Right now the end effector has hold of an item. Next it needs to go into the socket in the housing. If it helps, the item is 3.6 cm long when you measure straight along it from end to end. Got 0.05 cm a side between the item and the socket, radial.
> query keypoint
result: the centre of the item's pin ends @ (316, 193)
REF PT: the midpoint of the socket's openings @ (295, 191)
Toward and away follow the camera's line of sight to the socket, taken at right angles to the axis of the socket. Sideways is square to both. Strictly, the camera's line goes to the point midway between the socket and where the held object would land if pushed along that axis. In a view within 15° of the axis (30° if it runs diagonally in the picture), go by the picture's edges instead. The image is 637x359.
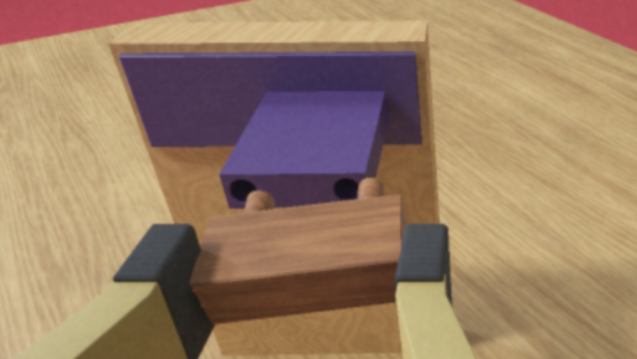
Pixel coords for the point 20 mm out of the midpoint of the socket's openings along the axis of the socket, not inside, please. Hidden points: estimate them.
(279, 233)
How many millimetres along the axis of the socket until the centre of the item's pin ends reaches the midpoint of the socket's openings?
11.4 mm
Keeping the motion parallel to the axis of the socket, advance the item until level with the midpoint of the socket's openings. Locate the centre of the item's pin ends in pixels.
(324, 170)
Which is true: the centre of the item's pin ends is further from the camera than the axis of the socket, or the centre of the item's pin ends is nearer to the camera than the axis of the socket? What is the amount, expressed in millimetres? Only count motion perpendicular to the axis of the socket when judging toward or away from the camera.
nearer, 9.4 mm
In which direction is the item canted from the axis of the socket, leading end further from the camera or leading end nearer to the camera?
nearer
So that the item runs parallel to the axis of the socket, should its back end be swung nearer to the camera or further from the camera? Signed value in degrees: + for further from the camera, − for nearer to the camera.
-3
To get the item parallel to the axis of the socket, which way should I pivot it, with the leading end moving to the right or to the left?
right
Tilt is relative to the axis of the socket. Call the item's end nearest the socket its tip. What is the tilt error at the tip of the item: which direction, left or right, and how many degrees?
Left, 7°
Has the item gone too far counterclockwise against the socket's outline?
Yes
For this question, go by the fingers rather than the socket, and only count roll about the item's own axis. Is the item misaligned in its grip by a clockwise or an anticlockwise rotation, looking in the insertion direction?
Anticlockwise
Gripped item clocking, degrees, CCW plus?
+4°
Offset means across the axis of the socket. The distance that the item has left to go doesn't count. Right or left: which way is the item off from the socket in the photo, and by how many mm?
Right, 5.1 mm
